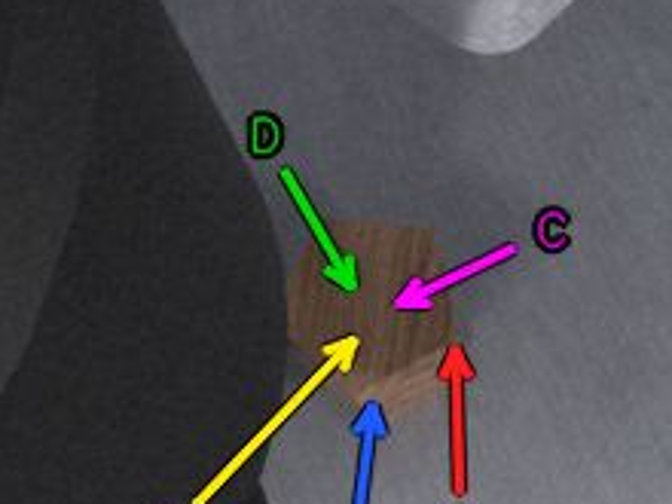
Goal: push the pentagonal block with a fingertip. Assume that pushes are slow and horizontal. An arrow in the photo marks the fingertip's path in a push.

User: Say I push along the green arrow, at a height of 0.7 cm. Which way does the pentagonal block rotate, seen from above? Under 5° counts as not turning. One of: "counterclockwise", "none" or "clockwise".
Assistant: none
